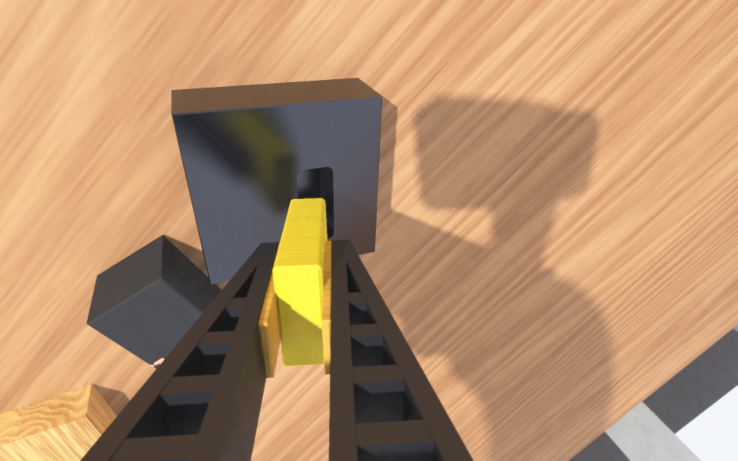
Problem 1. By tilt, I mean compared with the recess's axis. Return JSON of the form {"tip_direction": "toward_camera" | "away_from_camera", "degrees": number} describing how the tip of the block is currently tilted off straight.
{"tip_direction": "away_from_camera", "degrees": 14.7}

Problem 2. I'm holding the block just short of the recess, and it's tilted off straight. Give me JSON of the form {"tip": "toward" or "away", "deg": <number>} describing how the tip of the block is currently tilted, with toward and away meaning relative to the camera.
{"tip": "away", "deg": 14.7}

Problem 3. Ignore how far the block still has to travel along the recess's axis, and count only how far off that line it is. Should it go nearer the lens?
No

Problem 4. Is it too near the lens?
Yes

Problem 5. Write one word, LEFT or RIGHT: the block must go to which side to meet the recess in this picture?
RIGHT

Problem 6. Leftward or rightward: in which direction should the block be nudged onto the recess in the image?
Rightward

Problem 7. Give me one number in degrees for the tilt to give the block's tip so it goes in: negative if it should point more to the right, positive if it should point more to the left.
+12.1°
